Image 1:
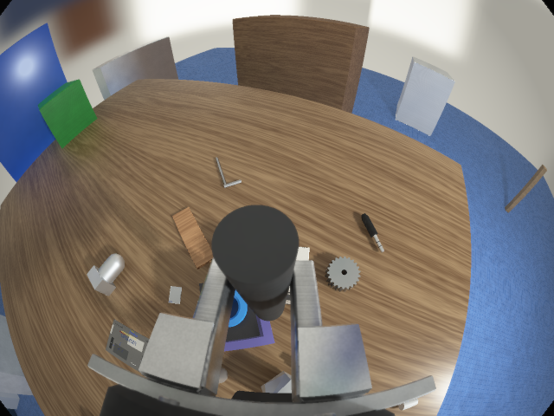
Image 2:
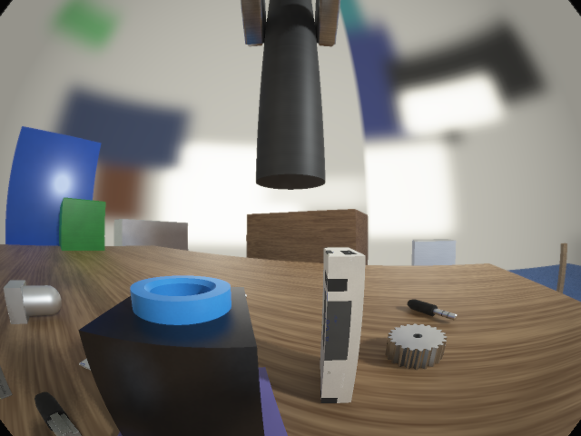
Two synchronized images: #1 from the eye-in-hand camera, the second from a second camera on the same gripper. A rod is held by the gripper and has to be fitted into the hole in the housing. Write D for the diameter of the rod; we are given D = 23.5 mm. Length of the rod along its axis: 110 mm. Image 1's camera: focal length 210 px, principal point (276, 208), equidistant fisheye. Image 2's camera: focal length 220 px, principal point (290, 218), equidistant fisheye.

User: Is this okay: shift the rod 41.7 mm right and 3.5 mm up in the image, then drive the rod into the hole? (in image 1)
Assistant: No. That move goes the wrong way. Shift the rod 41.7 mm left and 3.5 mm up in the image. Then push it straight in.

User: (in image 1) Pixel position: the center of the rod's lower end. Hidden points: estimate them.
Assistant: (268, 305)

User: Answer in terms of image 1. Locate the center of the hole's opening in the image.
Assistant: (225, 306)

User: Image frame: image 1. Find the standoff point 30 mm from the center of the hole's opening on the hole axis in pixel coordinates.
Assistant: (217, 300)

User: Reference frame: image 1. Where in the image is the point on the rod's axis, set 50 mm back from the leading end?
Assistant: (265, 291)

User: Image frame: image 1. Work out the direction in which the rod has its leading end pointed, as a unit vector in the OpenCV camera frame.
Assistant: [0.00, 0.58, 0.81]

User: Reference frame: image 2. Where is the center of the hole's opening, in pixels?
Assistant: (180, 285)

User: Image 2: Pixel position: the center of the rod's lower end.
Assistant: (290, 183)

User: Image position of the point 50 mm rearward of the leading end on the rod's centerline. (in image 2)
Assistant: (290, 68)

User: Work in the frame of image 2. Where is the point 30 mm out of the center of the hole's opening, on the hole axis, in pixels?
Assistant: (179, 206)

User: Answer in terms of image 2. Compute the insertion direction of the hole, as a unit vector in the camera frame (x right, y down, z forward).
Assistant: [0.00, 1.00, -0.06]

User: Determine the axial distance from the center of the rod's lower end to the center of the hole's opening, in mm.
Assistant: 37.3 mm

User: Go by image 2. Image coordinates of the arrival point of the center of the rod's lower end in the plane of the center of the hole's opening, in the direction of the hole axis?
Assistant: (290, 293)

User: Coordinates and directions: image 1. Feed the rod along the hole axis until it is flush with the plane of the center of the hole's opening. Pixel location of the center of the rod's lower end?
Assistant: (269, 311)

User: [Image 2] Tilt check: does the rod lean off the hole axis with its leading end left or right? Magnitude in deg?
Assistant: 0 deg
